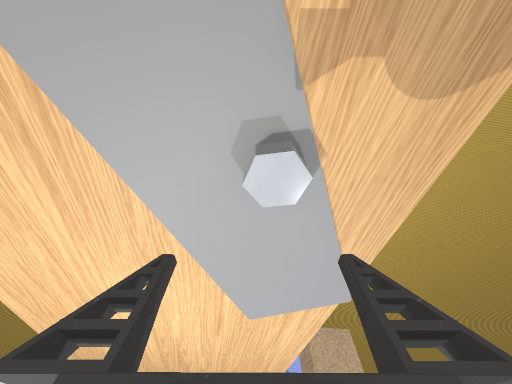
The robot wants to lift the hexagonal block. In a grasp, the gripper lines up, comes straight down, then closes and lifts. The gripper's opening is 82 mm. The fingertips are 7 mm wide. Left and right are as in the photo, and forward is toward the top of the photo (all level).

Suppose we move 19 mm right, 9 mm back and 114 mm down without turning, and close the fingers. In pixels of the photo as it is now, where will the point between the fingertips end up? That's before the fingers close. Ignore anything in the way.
(275, 169)

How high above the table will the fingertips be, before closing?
14 mm

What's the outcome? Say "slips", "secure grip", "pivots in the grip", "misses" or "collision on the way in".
secure grip
